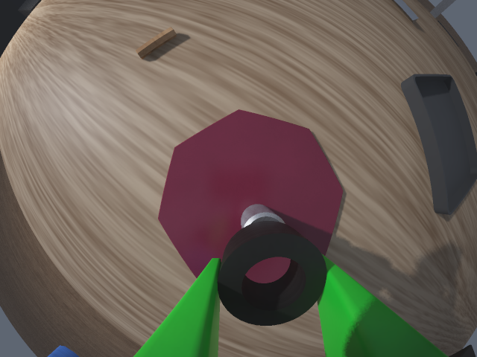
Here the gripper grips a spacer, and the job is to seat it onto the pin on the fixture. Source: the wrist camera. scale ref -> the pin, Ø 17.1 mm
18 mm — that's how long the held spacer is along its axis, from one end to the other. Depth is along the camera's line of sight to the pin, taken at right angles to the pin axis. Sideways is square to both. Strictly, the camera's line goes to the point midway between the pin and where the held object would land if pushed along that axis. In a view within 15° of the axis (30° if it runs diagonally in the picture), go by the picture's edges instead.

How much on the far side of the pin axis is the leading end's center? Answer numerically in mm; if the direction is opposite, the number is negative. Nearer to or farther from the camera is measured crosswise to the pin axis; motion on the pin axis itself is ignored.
9
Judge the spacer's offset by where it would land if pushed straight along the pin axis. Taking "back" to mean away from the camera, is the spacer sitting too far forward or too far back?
too far back
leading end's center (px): [266, 262]
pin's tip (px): [265, 235]
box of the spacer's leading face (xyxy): [222, 220, 307, 297]
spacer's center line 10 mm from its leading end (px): [270, 274]
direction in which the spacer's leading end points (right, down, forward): [0.00, 0.03, 1.00]
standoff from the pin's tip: 2 mm
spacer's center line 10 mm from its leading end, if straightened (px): [270, 274]
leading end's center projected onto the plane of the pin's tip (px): [265, 260]
